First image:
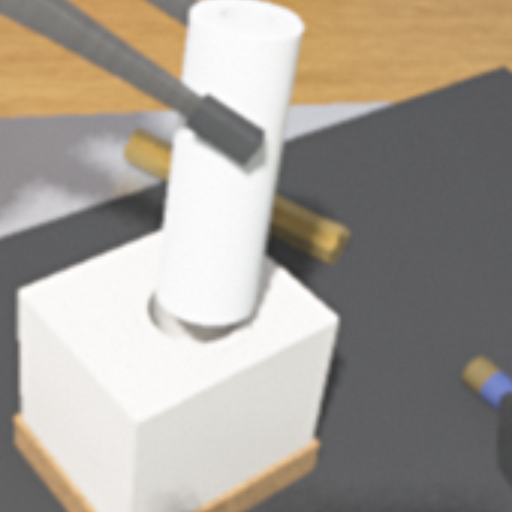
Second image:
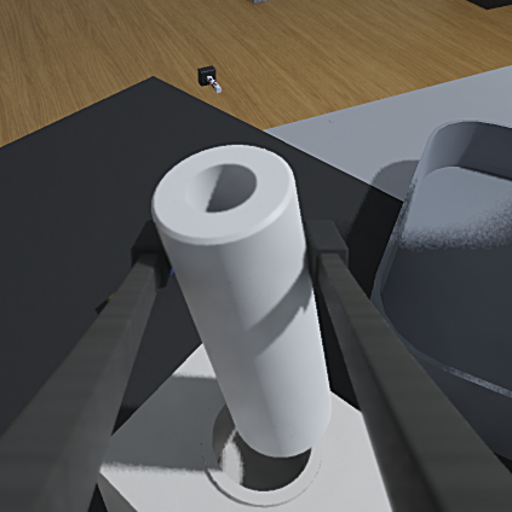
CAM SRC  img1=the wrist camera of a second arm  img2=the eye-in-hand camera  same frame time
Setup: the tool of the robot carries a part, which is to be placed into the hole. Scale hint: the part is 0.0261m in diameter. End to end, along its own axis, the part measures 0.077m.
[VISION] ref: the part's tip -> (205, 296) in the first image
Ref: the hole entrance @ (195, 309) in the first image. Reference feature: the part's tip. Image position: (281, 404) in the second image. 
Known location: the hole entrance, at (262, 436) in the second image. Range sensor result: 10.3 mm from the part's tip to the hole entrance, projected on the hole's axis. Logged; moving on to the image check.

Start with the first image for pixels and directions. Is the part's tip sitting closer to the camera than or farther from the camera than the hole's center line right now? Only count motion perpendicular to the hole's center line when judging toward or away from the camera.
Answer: closer
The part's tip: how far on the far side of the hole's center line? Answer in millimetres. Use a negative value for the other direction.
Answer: -5.4
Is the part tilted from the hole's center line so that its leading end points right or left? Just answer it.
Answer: left
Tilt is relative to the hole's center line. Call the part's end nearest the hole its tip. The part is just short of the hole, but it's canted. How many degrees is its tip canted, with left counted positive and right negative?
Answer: +2°
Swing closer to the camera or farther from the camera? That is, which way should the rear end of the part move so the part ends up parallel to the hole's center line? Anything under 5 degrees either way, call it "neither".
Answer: closer
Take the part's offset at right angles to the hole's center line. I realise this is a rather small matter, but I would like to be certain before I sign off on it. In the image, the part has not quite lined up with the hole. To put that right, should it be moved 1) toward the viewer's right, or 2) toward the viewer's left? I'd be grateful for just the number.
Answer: 2
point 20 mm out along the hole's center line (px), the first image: (201, 253)
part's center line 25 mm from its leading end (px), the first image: (218, 212)
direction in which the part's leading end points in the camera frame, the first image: [-0.13, 0.86, 0.49]
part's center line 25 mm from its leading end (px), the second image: (266, 350)
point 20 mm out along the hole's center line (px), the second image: (264, 397)
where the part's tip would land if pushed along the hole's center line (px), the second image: (279, 424)
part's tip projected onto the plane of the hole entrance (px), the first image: (202, 324)
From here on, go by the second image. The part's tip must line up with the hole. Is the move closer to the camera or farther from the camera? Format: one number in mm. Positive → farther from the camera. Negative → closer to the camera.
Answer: -3.8
